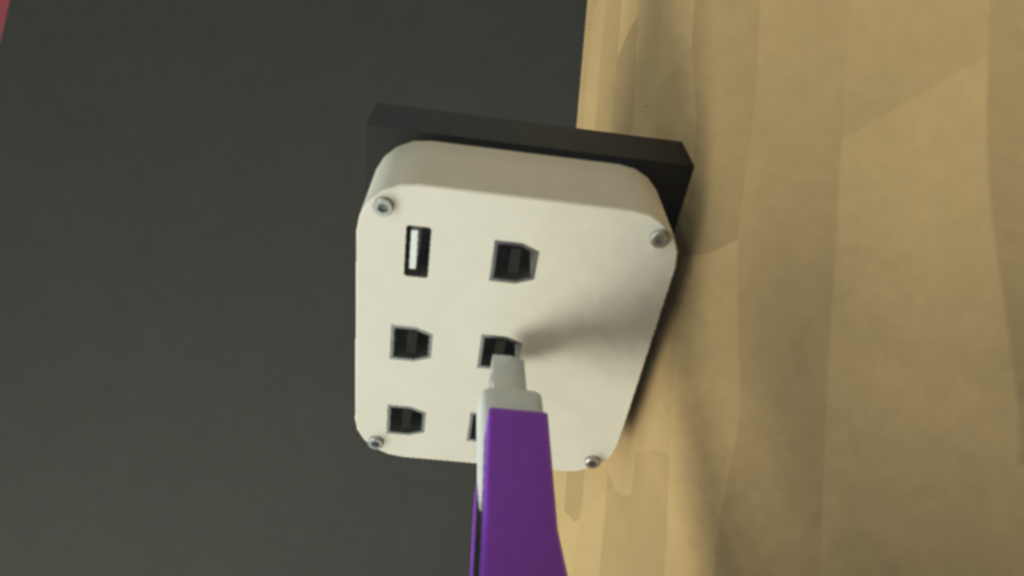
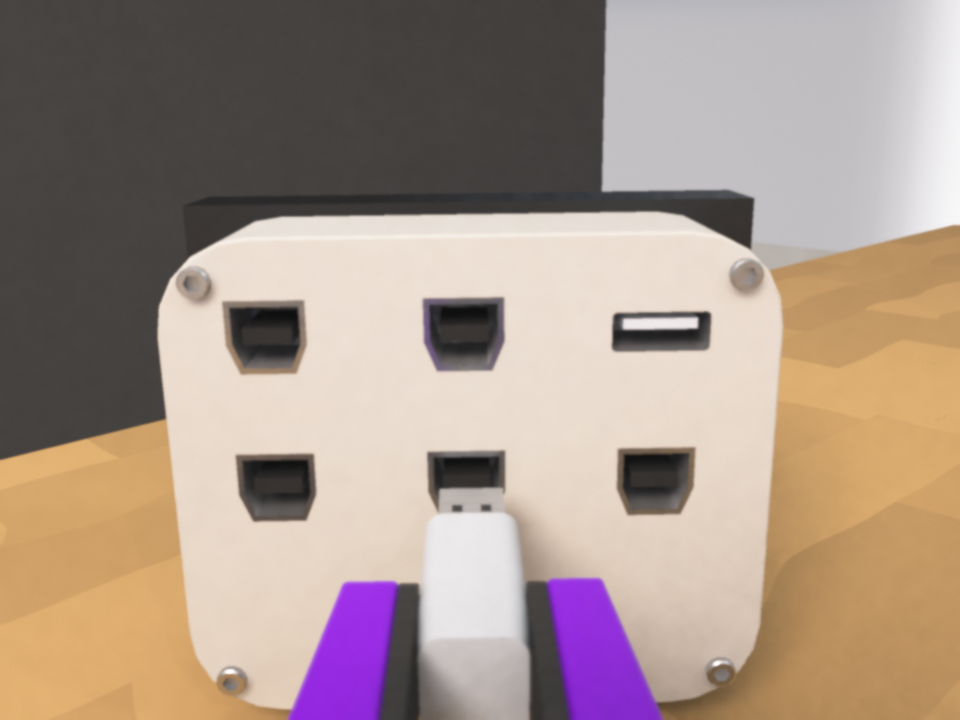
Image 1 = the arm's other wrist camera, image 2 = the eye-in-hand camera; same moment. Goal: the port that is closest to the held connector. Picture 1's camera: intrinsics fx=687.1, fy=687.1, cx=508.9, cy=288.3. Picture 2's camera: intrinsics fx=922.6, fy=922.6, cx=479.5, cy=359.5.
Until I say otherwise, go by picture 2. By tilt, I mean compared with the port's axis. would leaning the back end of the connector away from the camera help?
no
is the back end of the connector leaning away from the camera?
yes
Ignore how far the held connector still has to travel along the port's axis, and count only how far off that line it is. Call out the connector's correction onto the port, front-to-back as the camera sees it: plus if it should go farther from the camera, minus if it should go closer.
-1.5 mm
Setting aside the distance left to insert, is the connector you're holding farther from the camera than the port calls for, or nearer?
Farther
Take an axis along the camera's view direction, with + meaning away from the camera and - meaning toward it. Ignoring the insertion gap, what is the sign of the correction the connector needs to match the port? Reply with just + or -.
-
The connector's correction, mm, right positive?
-0.6 mm
